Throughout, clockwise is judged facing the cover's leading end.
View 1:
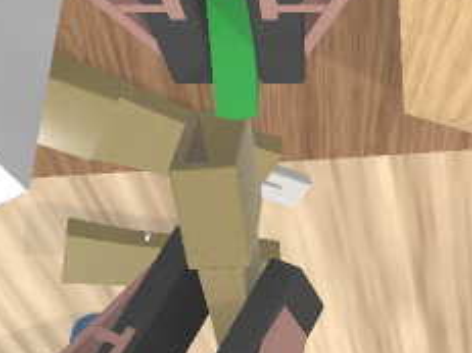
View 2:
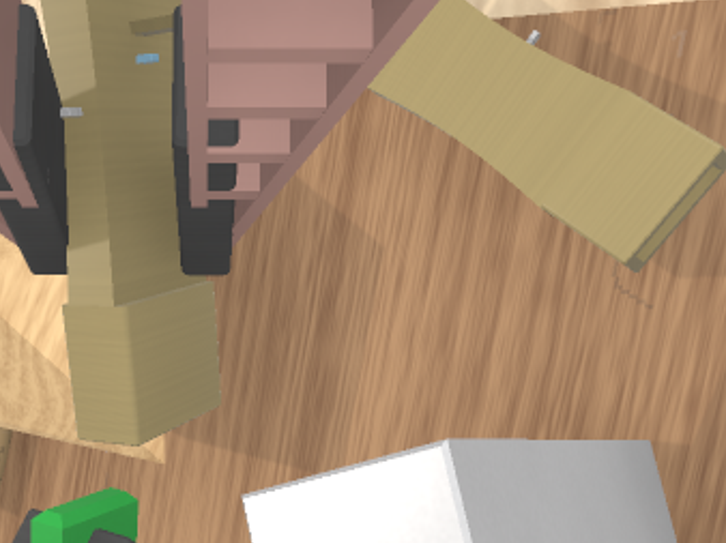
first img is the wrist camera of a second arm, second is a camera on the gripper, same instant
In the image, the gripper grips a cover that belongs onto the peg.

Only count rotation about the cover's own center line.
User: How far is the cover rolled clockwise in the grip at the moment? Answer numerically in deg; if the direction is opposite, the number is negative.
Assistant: -31
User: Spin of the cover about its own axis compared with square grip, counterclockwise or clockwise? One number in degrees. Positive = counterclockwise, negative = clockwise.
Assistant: +31
